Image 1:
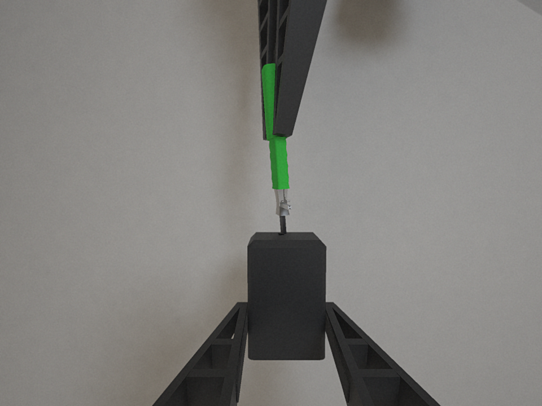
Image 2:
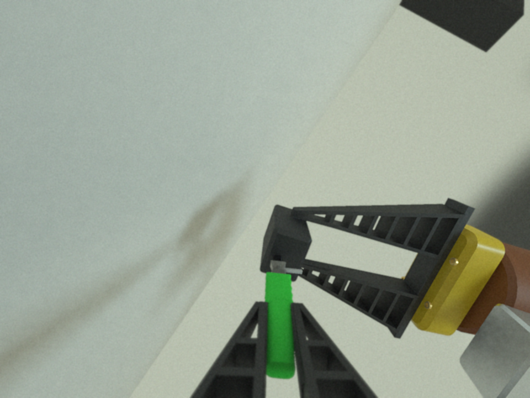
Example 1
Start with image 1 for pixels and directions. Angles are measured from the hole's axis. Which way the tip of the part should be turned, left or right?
It should be turned to the left.
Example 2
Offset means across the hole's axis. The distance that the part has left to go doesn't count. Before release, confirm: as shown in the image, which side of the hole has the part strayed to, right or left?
Right
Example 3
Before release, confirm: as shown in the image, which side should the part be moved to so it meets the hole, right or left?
Left
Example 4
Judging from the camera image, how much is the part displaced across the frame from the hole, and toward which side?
1.1 mm toward the right
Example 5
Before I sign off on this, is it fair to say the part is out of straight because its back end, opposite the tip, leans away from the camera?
No
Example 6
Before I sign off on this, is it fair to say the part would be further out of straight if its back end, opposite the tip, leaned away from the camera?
No
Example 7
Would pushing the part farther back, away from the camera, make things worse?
Yes
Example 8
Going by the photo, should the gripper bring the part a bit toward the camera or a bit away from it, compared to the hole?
A bit toward the camera, 0.9 mm.
